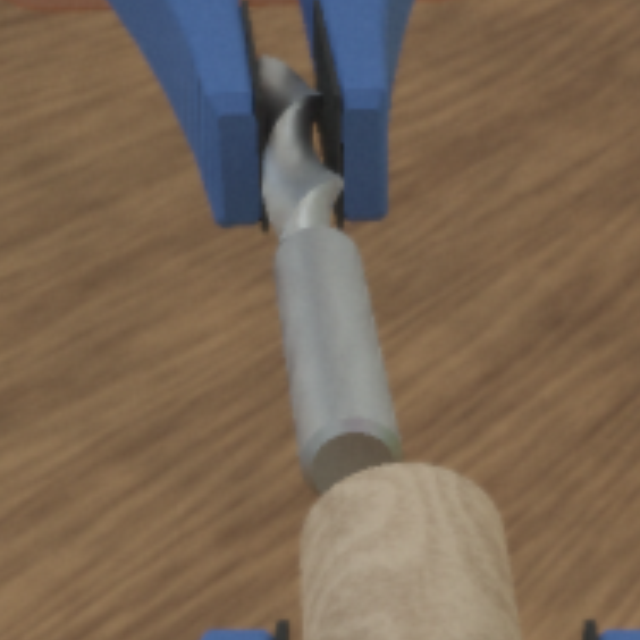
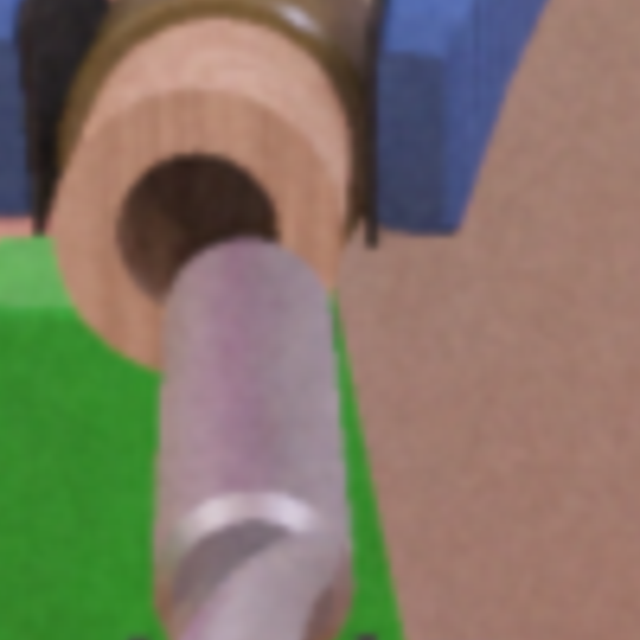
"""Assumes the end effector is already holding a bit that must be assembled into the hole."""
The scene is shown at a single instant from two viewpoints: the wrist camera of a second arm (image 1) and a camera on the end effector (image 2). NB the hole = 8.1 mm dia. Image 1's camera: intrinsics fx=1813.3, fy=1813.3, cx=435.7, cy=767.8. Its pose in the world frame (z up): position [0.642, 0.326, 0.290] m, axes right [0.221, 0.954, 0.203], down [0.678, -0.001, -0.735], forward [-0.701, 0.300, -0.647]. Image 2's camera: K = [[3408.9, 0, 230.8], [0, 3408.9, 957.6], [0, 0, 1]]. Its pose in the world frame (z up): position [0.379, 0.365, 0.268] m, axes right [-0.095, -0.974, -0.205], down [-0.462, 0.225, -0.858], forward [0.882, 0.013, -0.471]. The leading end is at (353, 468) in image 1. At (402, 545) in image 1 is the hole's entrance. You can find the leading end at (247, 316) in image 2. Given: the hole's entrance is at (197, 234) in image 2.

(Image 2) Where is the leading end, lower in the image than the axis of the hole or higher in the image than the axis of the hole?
Lower
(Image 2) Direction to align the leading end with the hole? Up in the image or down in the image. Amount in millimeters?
Up, 1 mm
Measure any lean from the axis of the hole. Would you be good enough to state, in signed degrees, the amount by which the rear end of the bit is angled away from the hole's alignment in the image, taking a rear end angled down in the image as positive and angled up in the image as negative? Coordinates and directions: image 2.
+4°
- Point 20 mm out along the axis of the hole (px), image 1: (385, 378)
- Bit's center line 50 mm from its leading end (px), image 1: (301, 177)
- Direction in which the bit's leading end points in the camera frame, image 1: [0.13, 0.67, -0.73]
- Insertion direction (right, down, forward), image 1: [0.08, 0.73, -0.68]
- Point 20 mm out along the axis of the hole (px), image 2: (171, 339)
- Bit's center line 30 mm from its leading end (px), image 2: (252, 568)
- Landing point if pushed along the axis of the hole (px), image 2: (257, 261)
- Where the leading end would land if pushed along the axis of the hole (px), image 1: (360, 562)
